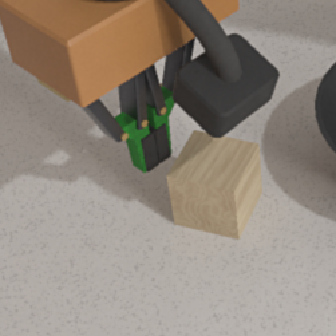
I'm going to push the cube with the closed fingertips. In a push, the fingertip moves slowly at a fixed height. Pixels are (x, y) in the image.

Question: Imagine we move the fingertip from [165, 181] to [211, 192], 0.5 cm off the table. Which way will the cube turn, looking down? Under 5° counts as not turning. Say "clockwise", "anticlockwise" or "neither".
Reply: clockwise
